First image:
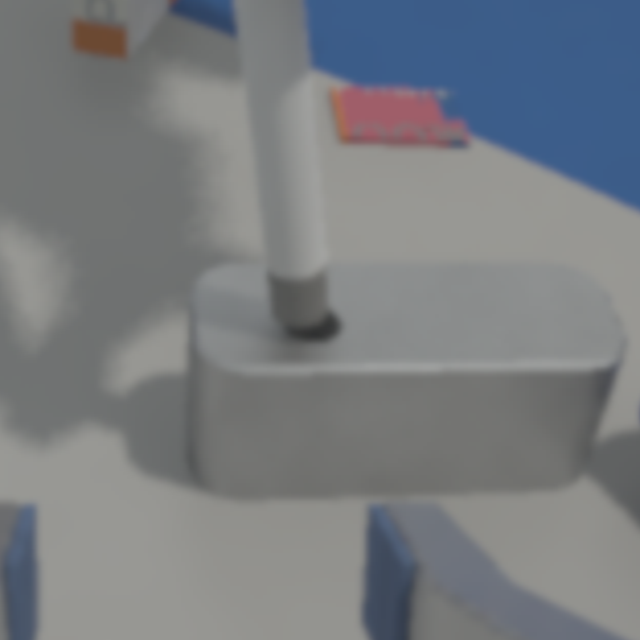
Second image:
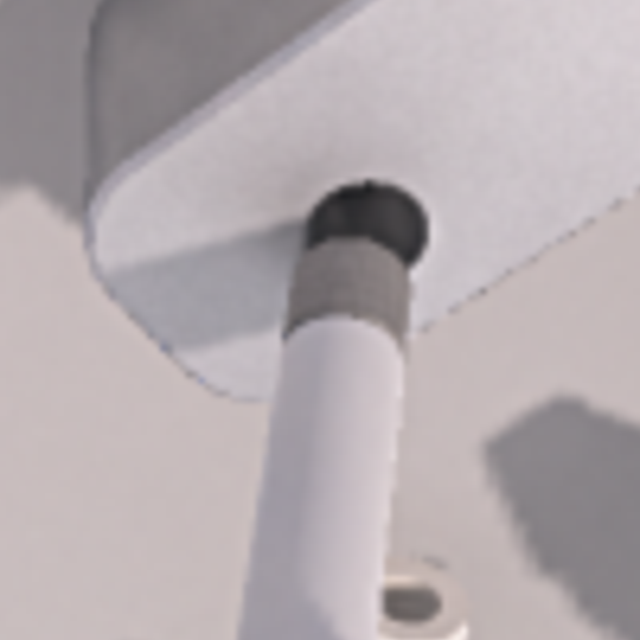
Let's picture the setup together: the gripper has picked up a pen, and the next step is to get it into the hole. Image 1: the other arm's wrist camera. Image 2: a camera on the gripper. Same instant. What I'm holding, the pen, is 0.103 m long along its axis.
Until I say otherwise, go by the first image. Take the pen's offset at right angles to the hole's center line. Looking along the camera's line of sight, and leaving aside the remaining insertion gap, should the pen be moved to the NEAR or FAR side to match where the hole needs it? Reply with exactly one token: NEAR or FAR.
FAR
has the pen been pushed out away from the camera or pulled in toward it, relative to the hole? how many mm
pulled in toward the camera, 1.3 mm
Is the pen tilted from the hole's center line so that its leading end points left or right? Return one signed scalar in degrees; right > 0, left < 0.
9
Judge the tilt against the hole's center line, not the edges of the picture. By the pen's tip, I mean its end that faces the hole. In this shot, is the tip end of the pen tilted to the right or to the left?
It's tilted to the right.
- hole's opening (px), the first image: (312, 323)
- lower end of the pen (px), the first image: (300, 313)
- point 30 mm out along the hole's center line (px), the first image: (329, 166)
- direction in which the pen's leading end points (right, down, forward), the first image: [0.15, 0.73, 0.67]
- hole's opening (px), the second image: (366, 234)
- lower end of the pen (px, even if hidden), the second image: (352, 279)
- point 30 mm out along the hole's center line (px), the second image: (395, 480)
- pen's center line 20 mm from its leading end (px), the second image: (330, 453)
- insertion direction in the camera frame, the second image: [0.00, -0.68, 0.74]
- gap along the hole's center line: 2.9 mm
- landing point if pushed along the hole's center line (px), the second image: (349, 258)
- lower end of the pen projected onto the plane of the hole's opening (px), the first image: (299, 327)
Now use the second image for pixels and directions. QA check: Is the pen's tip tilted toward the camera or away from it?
The tip is tilted 3° toward the camera.
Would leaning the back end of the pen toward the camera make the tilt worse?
No
